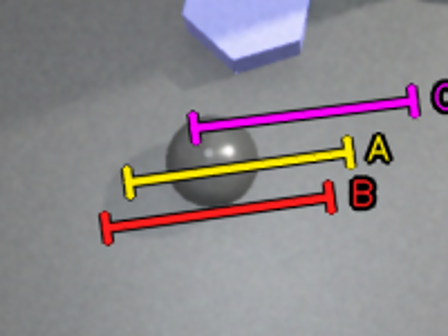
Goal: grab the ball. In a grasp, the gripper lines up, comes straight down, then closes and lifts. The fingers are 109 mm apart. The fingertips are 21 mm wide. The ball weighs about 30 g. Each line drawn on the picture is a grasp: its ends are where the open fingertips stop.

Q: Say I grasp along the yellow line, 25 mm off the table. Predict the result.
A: It's held firmly, and lifts cleanly.
